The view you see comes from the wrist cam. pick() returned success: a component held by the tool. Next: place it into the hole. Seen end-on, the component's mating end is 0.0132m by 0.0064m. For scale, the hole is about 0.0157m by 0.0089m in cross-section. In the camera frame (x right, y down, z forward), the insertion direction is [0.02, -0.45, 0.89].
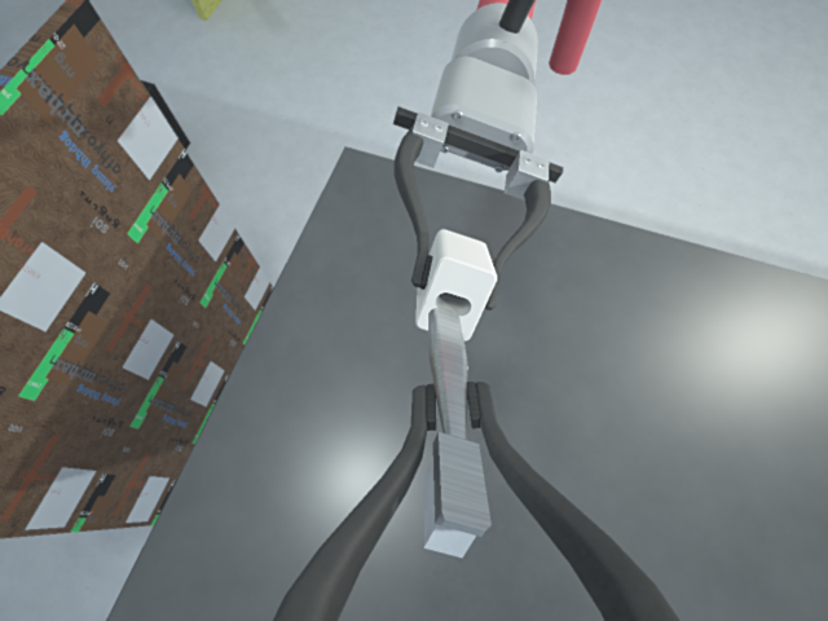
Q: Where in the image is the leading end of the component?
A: (444, 313)

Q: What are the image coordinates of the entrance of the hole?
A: (453, 304)

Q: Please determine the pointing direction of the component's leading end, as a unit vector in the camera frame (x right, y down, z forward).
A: [0.02, -0.44, 0.90]

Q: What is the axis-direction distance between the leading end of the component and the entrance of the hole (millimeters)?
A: 11.0 mm

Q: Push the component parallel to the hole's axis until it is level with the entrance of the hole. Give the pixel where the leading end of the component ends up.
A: (443, 301)

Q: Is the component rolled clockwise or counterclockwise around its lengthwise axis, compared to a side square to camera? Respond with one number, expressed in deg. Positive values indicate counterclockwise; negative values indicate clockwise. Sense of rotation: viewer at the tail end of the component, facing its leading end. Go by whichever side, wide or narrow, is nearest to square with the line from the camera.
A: -26.3

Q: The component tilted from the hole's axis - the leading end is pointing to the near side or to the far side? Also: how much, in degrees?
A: Far side, 0.5 deg

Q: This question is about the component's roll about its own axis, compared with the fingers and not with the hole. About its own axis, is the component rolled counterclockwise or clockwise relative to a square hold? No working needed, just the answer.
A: Clockwise

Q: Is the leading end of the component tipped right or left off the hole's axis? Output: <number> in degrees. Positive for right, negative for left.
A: -0.4

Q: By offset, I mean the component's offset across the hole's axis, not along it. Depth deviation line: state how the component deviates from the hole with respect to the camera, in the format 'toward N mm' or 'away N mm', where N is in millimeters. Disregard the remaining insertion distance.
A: toward 1.8 mm
